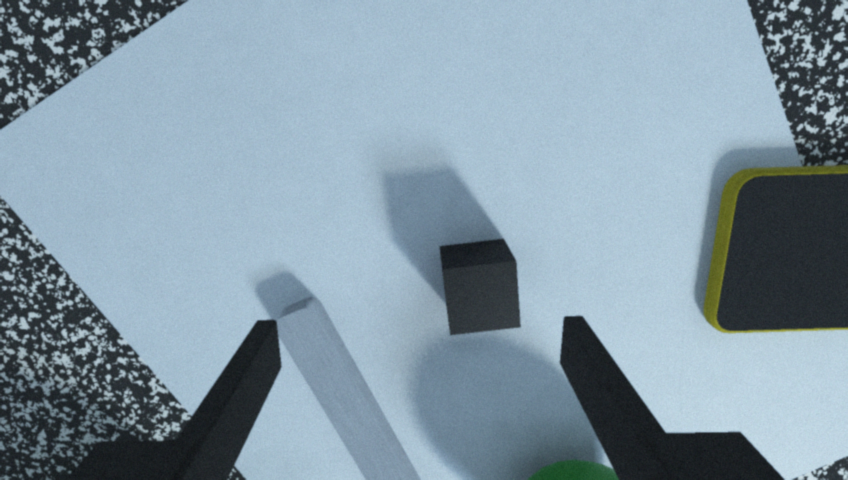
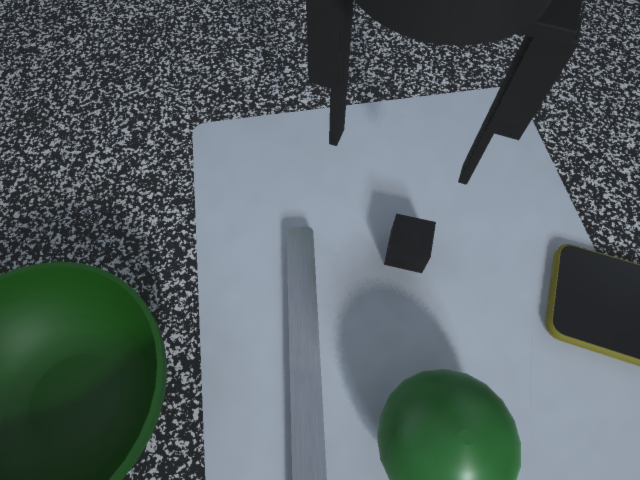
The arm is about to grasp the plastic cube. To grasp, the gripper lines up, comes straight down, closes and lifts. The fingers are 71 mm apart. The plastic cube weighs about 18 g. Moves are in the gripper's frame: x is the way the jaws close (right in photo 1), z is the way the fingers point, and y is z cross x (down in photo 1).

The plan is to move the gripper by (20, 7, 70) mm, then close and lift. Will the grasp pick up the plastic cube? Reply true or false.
true

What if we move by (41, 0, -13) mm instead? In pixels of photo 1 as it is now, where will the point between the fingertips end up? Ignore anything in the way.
(597, 365)

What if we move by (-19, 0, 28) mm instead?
(357, 296)

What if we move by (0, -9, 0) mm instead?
(420, 308)

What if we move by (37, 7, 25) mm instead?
(542, 320)

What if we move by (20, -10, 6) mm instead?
(498, 293)

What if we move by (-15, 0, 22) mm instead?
(370, 304)

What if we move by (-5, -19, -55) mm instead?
(384, 423)

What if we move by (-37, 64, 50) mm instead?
(326, 422)
